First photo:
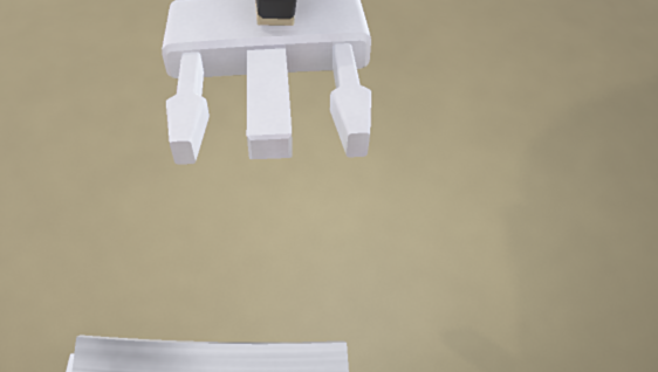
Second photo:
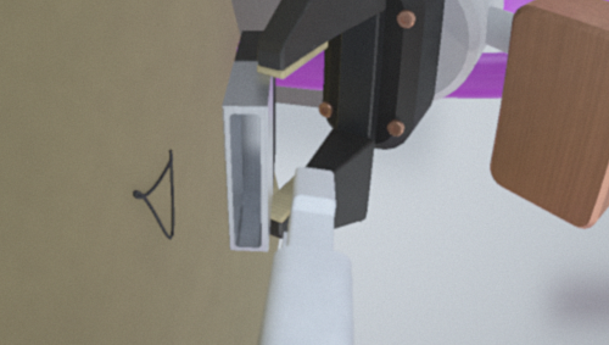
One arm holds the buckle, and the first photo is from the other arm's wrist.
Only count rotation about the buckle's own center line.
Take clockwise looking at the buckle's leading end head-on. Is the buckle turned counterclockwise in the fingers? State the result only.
Yes
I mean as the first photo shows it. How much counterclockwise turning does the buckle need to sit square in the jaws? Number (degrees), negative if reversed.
-7
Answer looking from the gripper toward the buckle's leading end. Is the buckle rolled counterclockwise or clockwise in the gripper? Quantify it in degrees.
7° clockwise
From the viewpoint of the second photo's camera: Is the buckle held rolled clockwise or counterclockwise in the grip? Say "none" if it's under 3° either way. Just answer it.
Clockwise
